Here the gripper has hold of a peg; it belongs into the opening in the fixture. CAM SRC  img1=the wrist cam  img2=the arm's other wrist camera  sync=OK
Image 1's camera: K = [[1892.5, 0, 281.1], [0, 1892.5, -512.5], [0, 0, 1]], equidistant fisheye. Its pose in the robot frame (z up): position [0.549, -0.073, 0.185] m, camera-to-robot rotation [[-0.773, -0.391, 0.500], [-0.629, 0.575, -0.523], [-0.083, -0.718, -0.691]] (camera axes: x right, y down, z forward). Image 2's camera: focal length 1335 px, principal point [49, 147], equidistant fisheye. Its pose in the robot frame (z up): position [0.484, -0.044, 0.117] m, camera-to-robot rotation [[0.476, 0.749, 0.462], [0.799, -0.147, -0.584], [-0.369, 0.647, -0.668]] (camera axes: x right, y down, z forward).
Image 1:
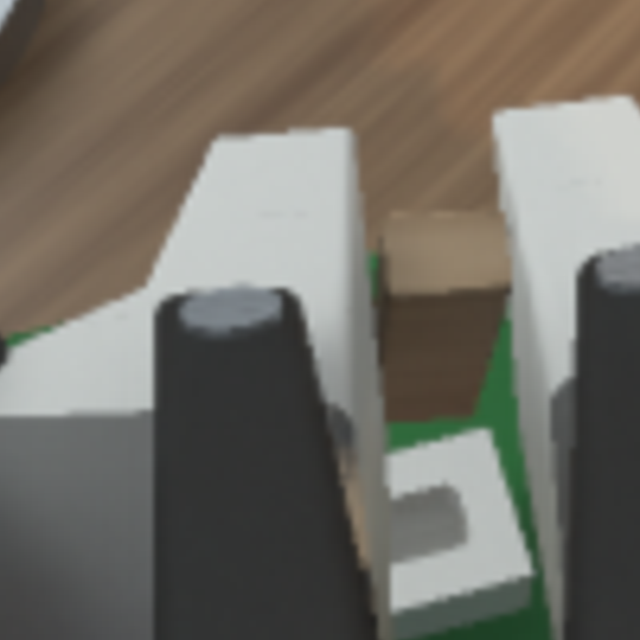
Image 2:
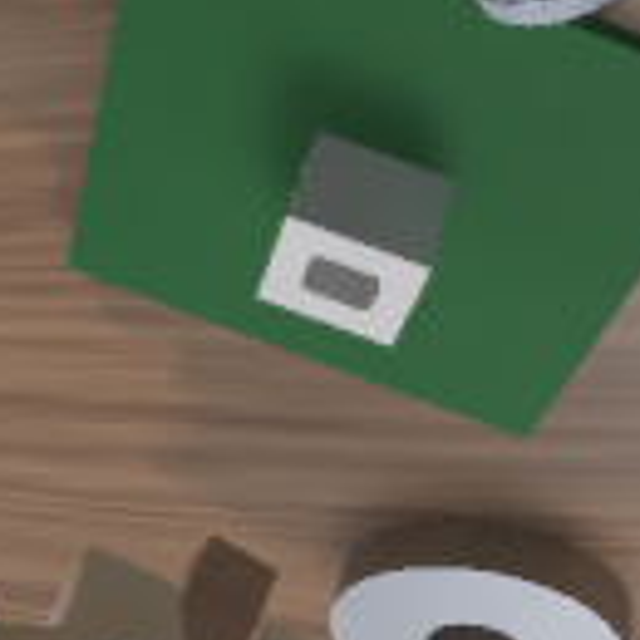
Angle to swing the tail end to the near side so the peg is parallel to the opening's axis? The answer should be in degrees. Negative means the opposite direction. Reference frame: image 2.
-3

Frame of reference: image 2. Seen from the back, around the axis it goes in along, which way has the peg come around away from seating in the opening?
Clockwise

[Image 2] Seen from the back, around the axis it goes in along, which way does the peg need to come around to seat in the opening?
Counterclockwise
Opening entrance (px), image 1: [417, 524]
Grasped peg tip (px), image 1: [420, 388]
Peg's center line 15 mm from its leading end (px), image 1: [433, 320]
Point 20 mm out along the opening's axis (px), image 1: [412, 462]
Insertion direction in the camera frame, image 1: [0.08, 0.72, 0.69]
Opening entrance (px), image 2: [341, 283]
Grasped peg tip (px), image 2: [236, 562]
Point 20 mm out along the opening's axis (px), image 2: [296, 423]
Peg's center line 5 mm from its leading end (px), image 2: [218, 604]
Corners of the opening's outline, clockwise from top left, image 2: [312, 253], [384, 280], [368, 313], [298, 287]
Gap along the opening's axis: 37.6 mm
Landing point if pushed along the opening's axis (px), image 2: [332, 281]
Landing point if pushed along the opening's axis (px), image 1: [428, 520]
